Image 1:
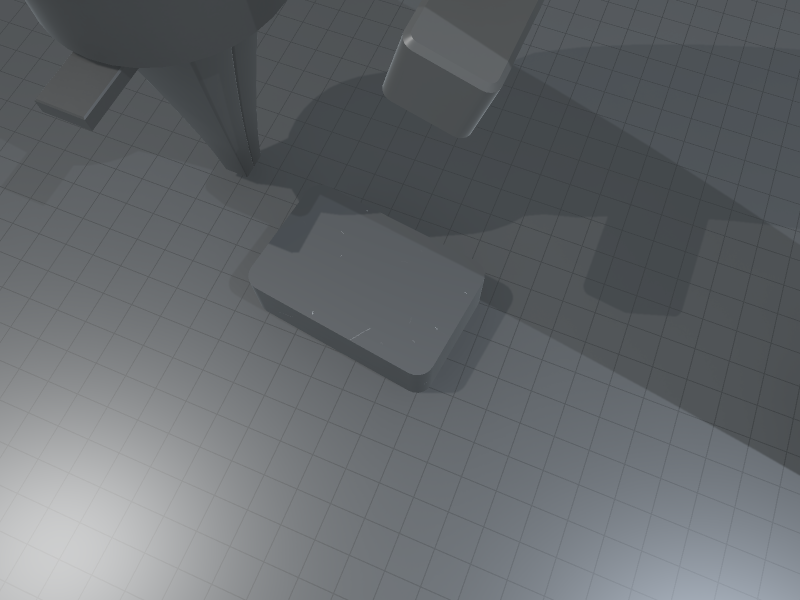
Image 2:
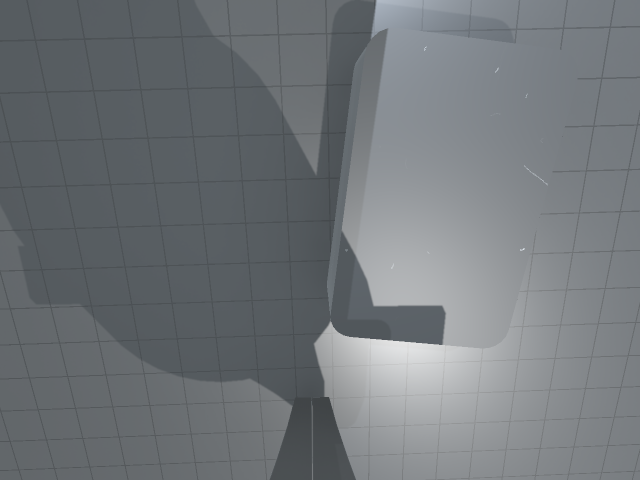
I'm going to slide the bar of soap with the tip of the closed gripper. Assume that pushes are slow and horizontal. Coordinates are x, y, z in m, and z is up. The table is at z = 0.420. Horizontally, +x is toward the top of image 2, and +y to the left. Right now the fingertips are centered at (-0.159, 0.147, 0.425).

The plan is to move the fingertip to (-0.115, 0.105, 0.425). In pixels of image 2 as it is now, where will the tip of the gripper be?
(435, 295)

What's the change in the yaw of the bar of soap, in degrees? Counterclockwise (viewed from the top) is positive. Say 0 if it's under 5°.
12
